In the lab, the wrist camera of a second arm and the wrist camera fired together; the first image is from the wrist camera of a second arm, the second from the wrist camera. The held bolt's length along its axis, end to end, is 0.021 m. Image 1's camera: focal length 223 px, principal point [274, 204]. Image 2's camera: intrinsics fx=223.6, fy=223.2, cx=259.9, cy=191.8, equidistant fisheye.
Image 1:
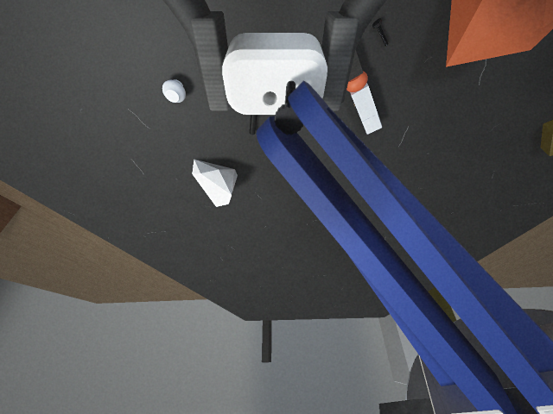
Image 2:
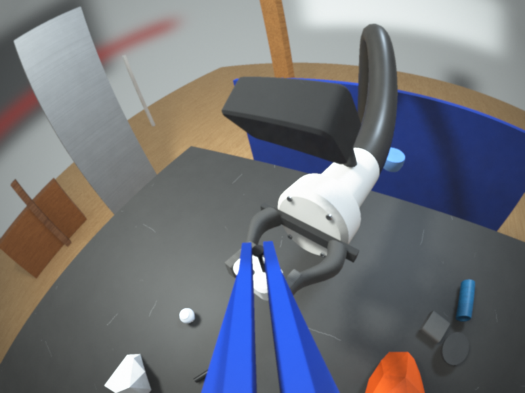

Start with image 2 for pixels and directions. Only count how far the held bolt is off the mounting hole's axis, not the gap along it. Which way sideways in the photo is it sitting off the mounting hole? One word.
right
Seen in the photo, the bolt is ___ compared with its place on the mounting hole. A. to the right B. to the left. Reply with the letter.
A
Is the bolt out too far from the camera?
No
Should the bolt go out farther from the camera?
Yes
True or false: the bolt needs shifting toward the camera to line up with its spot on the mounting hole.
False
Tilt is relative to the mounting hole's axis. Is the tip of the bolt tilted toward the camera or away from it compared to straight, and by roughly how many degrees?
Toward the camera, 5°
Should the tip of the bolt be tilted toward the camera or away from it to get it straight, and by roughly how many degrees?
Away from the camera, 5°
